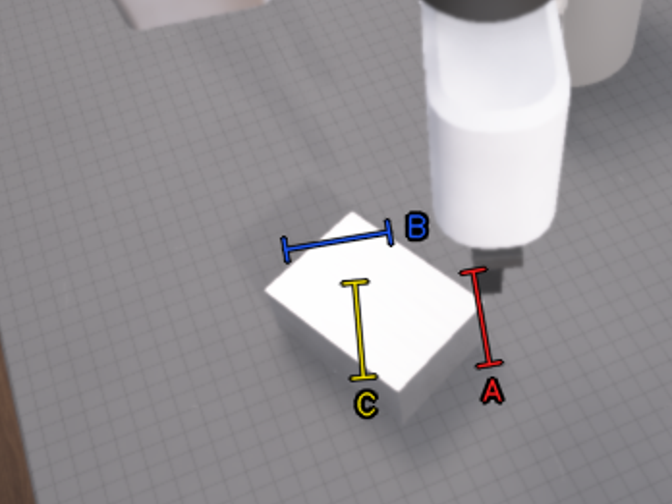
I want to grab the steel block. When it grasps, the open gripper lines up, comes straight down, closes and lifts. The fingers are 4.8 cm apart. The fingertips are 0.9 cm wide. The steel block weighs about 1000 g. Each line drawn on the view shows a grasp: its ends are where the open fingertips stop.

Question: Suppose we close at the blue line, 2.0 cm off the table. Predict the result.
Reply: It slips out as the fingers close.
